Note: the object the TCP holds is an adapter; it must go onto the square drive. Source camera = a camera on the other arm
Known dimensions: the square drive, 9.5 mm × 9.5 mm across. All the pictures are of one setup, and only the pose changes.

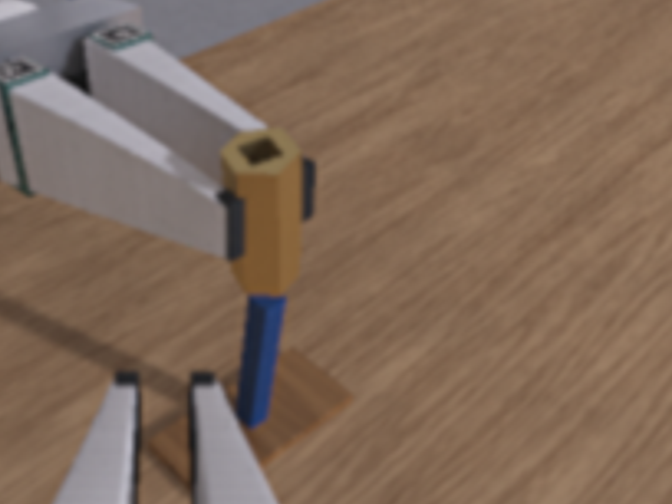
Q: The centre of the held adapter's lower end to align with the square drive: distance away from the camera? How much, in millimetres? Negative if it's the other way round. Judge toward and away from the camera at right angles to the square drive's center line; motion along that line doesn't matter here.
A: 1.9

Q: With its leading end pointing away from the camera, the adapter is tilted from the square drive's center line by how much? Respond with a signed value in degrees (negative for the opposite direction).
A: 6

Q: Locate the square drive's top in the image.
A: (267, 296)

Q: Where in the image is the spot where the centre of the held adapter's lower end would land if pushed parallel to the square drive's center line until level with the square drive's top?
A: (262, 299)

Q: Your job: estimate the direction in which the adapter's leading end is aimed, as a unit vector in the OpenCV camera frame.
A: [0.13, 0.64, 0.76]

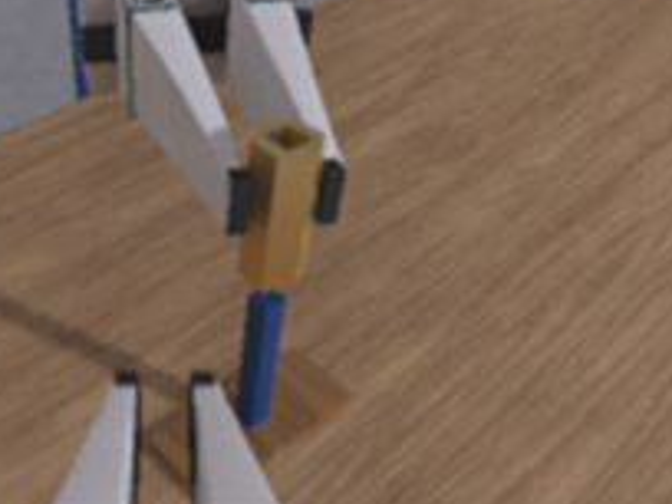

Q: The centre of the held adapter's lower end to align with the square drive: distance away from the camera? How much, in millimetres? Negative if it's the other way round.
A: 0.0

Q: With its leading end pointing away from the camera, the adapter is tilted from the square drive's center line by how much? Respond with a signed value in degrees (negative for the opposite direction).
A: 0

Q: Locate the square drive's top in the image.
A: (267, 296)

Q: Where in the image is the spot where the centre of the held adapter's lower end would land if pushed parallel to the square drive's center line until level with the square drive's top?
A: (266, 296)

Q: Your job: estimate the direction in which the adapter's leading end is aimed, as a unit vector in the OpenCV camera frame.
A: [-0.01, 0.71, 0.70]

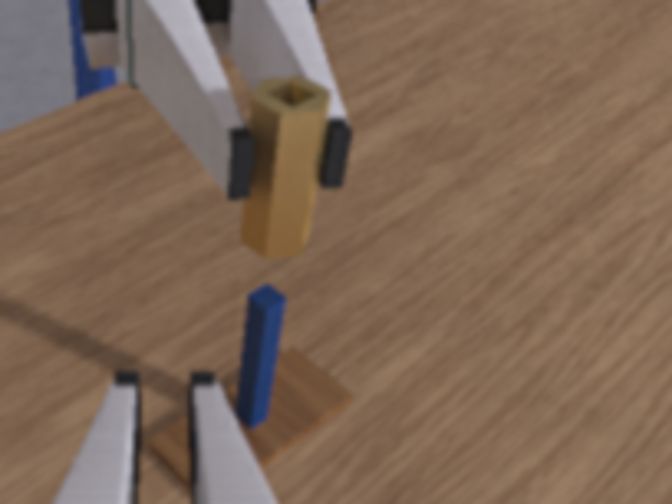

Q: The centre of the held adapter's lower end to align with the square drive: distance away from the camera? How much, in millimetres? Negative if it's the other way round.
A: 0.1

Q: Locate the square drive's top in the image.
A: (267, 296)

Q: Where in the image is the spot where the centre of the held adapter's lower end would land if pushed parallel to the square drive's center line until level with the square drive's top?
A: (266, 296)

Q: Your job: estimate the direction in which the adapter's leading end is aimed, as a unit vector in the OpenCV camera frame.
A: [0.01, 0.71, 0.70]

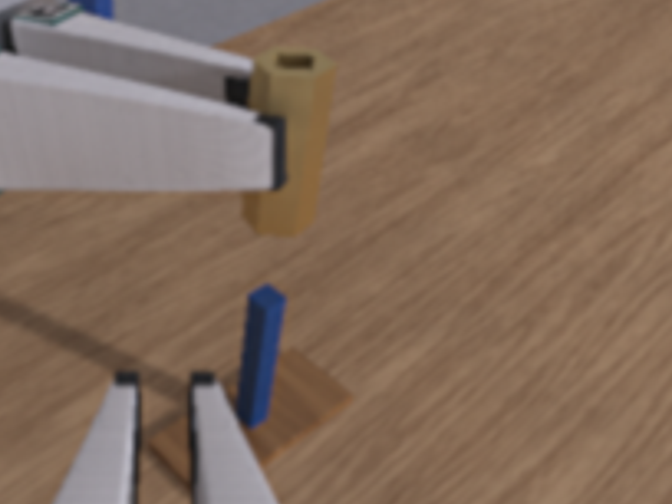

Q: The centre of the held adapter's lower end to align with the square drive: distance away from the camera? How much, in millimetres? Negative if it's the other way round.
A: 0.0

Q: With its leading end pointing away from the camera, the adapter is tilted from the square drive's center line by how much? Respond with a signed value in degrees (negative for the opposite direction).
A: -4

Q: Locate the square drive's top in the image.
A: (267, 296)

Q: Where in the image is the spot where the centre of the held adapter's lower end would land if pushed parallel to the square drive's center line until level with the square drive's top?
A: (267, 296)

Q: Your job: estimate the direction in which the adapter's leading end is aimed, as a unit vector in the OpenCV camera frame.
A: [0.00, 0.76, 0.64]

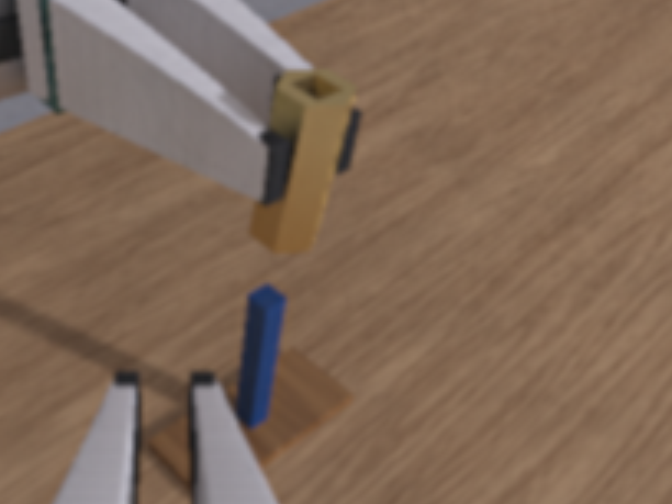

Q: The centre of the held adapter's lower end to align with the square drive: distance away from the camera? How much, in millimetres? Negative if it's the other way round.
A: 1.4

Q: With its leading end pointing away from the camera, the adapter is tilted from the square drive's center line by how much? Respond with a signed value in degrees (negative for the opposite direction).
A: 0

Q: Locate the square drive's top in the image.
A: (267, 296)

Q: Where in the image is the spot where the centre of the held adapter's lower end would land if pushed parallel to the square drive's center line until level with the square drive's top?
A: (273, 300)

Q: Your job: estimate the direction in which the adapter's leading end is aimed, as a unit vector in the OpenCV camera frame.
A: [-0.07, 0.70, 0.71]

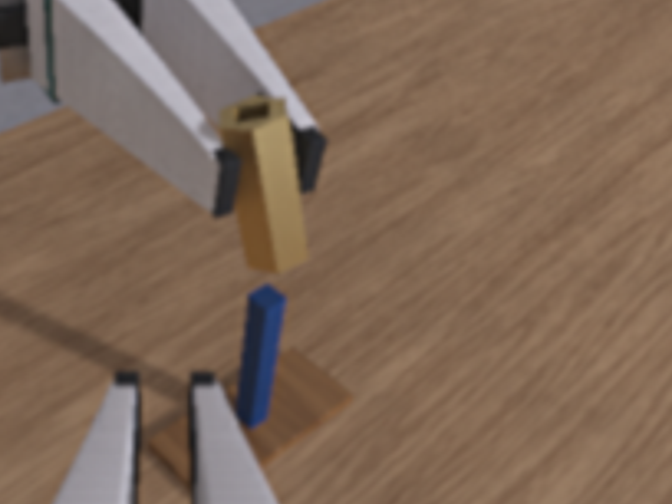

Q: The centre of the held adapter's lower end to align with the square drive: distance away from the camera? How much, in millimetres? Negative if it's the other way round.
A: -0.9

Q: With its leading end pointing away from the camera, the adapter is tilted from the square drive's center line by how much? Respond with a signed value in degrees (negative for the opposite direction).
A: -3

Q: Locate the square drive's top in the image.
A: (267, 296)

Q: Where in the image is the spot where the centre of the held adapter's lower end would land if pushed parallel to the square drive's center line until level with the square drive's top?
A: (271, 294)

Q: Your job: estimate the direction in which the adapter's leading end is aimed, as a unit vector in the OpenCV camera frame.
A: [0.23, 0.76, 0.61]

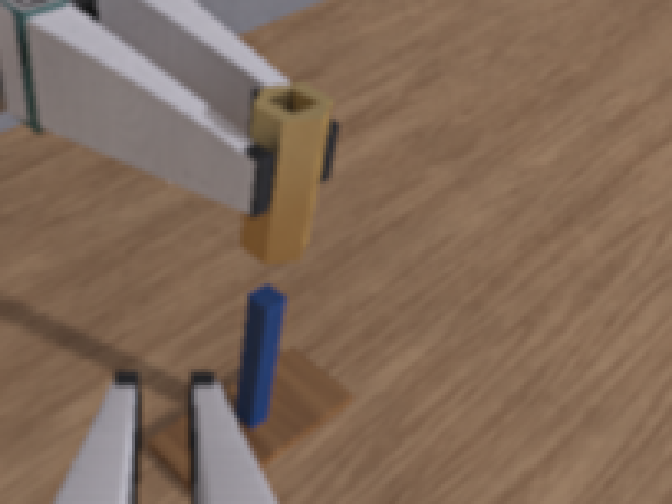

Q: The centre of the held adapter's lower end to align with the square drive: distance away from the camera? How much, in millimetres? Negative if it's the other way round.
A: 0.0

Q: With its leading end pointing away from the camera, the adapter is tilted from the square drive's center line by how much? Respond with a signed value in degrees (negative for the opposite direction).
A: 0

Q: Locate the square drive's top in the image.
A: (267, 296)

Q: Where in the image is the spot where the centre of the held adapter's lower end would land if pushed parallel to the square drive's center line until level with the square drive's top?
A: (267, 296)

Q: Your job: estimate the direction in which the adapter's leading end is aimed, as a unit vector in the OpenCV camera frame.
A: [0.00, 0.71, 0.70]

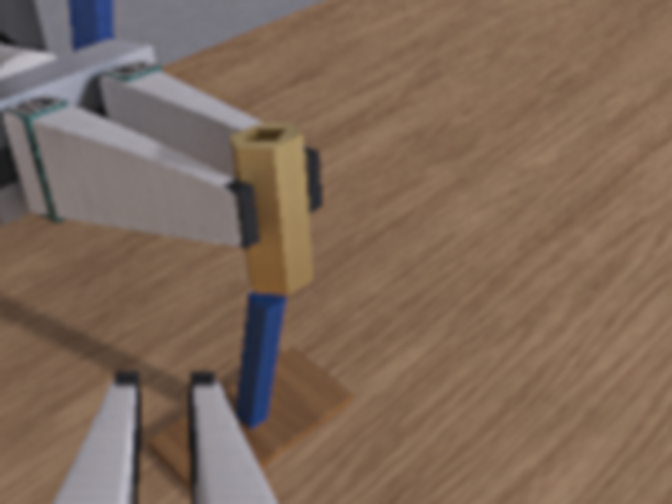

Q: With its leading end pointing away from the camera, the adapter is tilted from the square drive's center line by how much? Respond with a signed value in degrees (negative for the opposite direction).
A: -10

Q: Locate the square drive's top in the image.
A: (267, 296)

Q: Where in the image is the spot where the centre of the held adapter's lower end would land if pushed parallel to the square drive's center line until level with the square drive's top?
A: (277, 296)

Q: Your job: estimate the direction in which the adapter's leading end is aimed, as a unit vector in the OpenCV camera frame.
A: [0.17, 0.83, 0.54]
